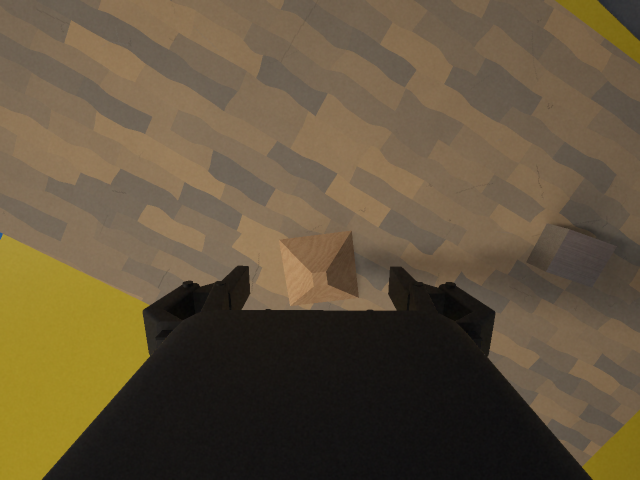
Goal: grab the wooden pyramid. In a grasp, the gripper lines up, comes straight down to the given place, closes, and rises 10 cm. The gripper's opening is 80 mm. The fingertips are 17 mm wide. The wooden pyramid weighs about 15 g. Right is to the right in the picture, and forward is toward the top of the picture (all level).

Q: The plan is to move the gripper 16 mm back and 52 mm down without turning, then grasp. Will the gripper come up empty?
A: Yes.

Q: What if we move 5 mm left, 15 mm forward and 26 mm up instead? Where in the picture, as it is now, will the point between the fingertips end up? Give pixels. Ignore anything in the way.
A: (308, 271)

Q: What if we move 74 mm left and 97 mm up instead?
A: (35, 421)

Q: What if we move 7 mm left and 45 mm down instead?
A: (310, 256)

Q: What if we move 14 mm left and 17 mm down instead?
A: (297, 270)

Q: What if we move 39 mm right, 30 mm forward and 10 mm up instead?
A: (394, 232)

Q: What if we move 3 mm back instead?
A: (319, 285)

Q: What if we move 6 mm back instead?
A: (319, 290)

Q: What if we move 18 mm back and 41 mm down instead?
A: (319, 282)
